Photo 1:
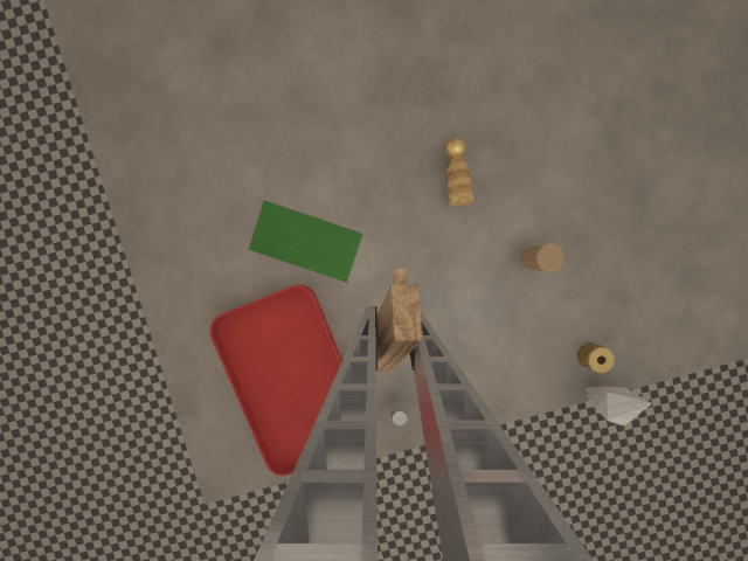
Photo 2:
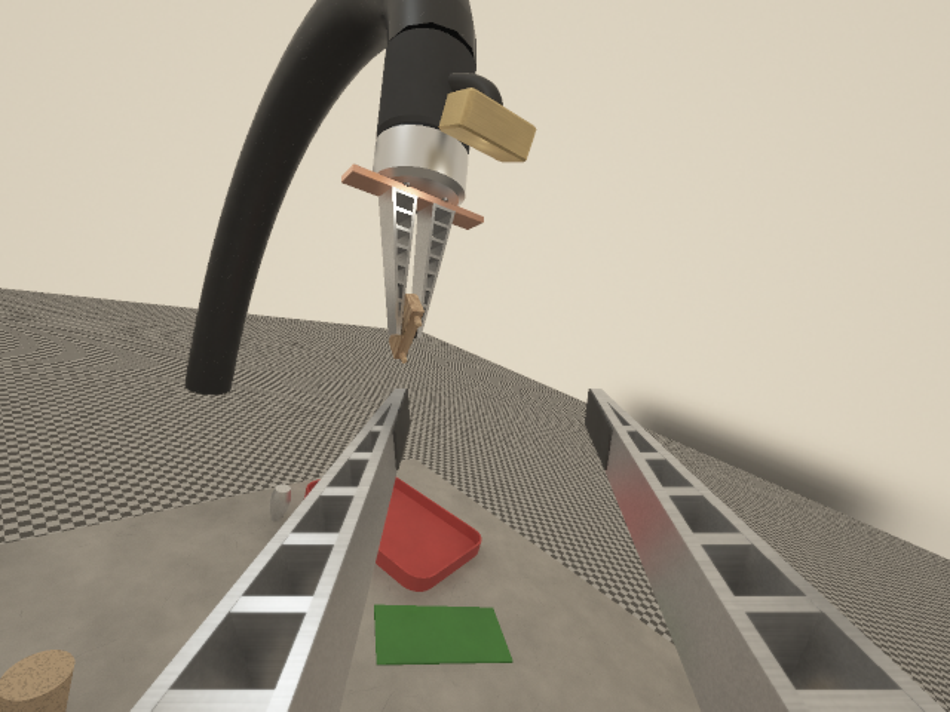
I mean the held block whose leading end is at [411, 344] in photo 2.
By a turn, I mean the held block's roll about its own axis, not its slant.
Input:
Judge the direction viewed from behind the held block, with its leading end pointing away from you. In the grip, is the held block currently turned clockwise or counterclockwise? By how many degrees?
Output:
clockwise, 9.3°
